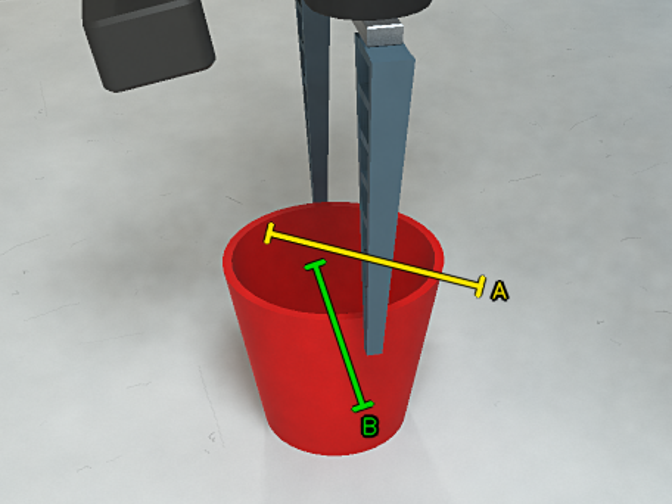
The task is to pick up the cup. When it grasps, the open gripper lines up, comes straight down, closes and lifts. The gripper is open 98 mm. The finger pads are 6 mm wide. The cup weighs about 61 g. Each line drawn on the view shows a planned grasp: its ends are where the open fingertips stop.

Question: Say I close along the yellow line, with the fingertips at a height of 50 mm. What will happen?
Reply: A finger catches its edge, and pushes it aside.
